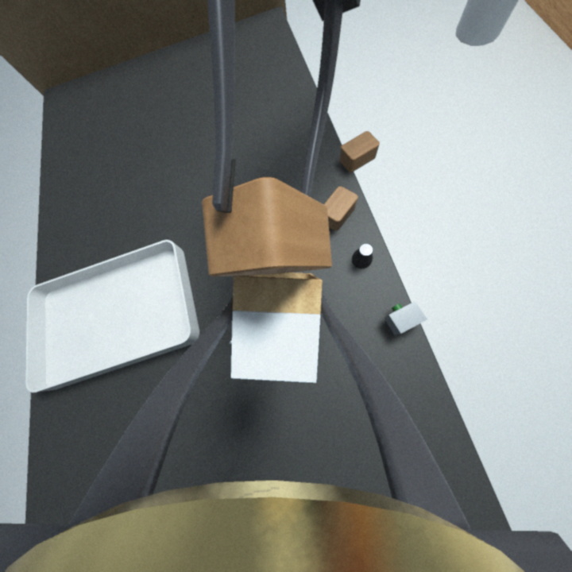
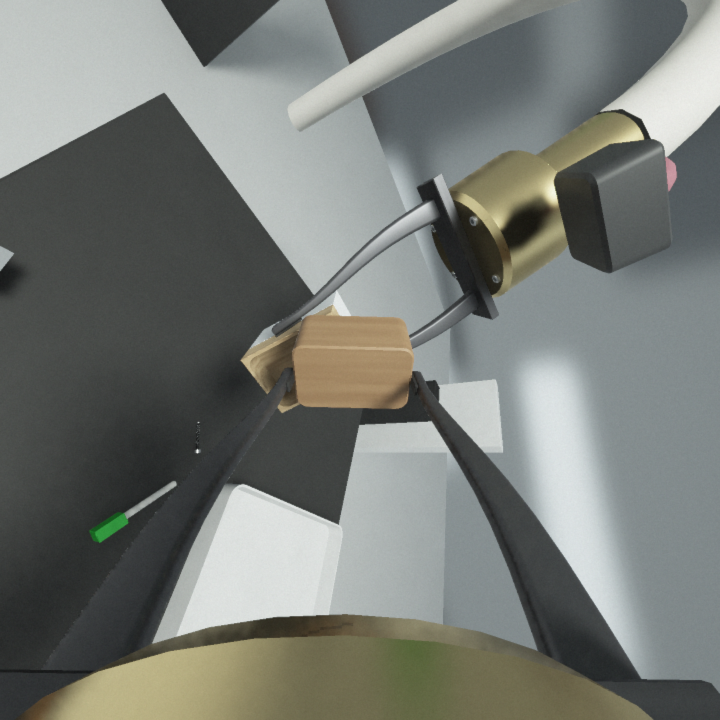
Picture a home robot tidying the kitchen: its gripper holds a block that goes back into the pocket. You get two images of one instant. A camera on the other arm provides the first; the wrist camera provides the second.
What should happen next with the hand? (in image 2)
Tilt the block's tail end 9° toward the viewer, pivoting on its leading end. Twist it 30° anticlockwise, as seen from its tail end. Shift the block 23.3 mm to the left and 19.4 mm away from the viewer. Then slide it straight in.
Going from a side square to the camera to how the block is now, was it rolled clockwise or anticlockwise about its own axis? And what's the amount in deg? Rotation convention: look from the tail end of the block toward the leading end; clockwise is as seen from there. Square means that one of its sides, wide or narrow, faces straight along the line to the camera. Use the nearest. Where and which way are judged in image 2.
0°
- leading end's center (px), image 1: (277, 271)
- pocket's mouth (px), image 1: (280, 274)
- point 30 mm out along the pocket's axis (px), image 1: (282, 219)
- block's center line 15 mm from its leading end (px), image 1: (273, 237)
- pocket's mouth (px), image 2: (304, 366)
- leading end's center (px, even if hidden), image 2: (353, 345)
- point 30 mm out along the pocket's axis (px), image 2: (294, 396)
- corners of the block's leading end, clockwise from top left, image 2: (302, 315), (405, 318), (398, 371), (306, 369)
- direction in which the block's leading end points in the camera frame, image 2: [0.00, -0.57, 0.82]
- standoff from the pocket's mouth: 2.7 mm
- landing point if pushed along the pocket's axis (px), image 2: (353, 343)
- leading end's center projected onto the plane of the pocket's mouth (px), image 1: (276, 278)
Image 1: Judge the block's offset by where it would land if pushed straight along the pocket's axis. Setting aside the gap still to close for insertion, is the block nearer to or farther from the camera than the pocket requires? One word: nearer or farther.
nearer
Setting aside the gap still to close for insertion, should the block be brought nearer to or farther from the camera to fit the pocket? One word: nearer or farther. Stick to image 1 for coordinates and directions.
farther
